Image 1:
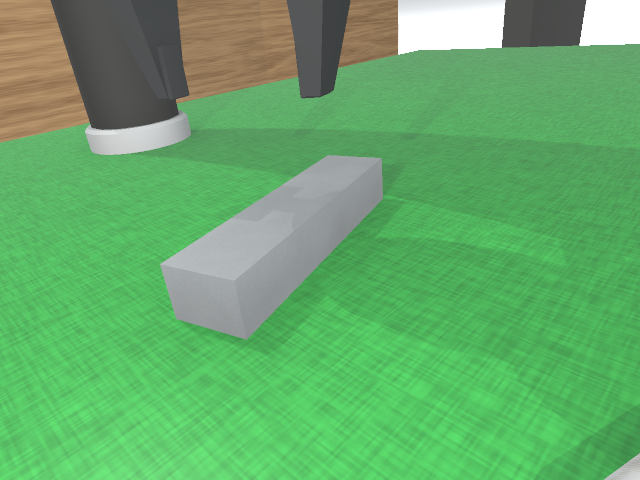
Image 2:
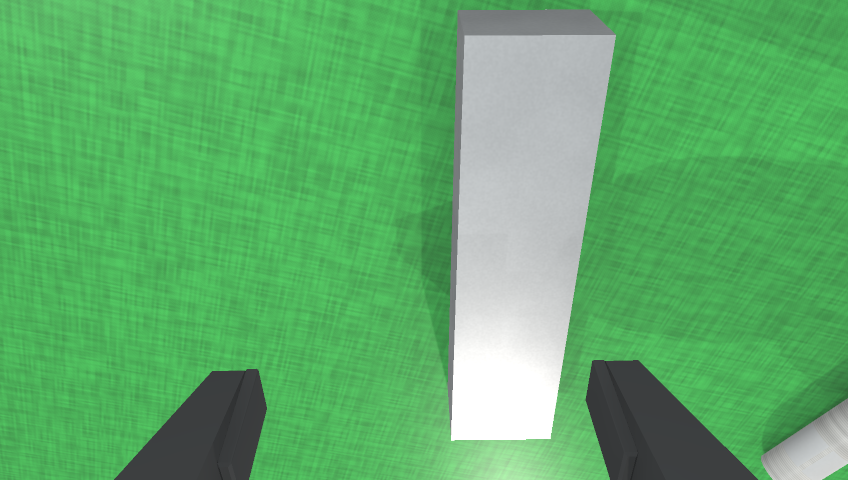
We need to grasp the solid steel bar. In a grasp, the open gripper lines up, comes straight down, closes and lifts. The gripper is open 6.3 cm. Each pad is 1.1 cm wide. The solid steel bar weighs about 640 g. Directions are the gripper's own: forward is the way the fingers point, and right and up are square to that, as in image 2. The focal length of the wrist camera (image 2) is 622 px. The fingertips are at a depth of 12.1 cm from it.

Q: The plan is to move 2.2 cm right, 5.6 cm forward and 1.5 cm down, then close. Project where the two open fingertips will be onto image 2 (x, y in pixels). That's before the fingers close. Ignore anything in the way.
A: (389, 276) and (611, 271)

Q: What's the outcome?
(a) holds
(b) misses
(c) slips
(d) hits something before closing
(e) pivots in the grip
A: a
